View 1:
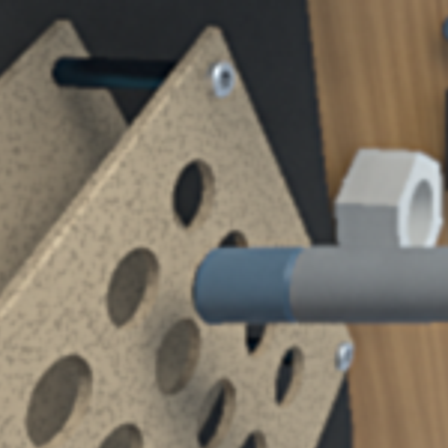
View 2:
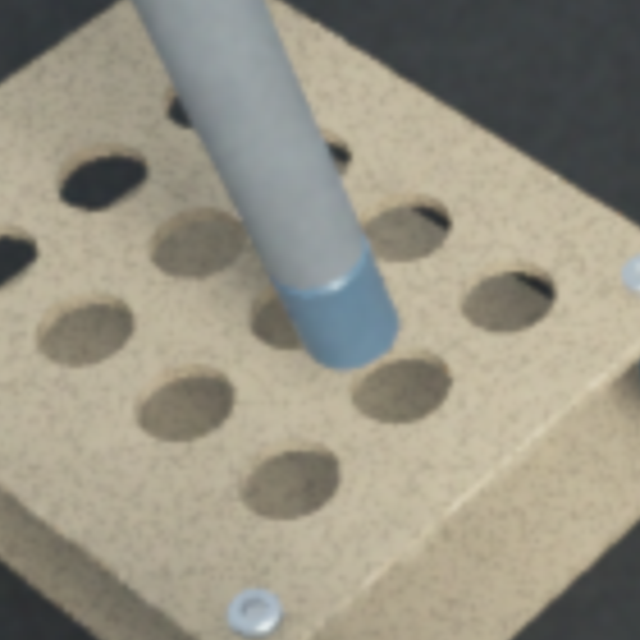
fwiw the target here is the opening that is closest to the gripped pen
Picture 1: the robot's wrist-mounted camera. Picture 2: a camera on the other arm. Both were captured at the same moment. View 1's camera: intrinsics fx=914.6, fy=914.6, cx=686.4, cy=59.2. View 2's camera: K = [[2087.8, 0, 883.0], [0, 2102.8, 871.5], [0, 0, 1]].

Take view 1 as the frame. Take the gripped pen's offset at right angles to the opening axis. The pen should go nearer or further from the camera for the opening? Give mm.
Nearer, 3 mm.

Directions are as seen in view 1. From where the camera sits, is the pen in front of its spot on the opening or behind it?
behind

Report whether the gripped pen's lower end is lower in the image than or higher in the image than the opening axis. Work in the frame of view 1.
Higher

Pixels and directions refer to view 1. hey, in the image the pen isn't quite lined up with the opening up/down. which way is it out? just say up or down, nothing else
up

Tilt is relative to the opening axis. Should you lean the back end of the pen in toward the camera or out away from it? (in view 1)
toward

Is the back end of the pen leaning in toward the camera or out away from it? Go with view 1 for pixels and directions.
away

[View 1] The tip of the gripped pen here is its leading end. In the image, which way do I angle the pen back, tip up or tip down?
Tip up
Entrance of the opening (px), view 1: (134, 288)
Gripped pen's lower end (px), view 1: (207, 285)
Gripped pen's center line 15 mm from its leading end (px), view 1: (318, 285)
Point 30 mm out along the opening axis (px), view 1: (354, 302)
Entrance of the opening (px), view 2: (401, 385)
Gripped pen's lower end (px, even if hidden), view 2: (354, 336)
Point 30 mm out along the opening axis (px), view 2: (334, 168)
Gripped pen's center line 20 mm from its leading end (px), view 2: (290, 198)
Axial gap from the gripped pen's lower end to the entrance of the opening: 8 mm
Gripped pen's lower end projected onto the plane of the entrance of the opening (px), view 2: (371, 389)
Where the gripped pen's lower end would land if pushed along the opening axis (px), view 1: (149, 282)
